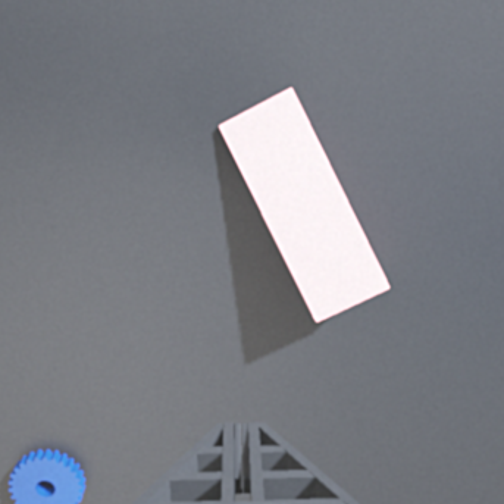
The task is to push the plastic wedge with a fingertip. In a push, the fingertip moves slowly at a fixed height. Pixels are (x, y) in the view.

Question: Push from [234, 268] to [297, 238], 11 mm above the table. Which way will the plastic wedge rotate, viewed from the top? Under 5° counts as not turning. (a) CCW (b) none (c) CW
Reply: b
